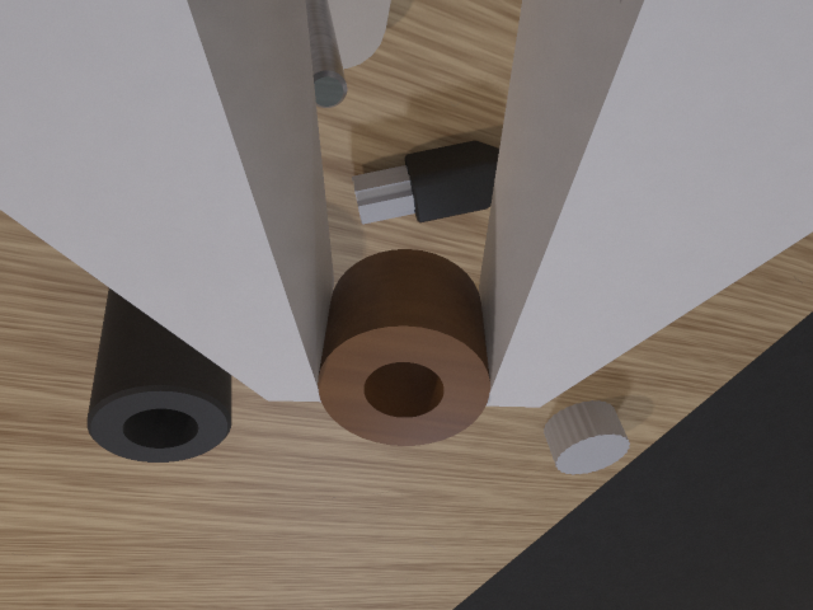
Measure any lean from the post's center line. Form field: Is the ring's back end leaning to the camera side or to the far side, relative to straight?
The back end leans 9.8° to the camera side.

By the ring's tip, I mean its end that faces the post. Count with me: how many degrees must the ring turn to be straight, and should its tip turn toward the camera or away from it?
9.8 degrees, toward the camera.

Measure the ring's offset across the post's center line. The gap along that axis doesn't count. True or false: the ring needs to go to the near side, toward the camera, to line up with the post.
True

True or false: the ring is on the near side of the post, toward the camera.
False

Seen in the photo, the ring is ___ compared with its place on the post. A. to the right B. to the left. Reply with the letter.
A

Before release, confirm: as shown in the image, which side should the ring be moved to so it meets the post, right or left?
Left

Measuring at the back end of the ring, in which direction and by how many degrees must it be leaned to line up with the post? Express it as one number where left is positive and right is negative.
-9.7°

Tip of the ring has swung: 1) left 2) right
2
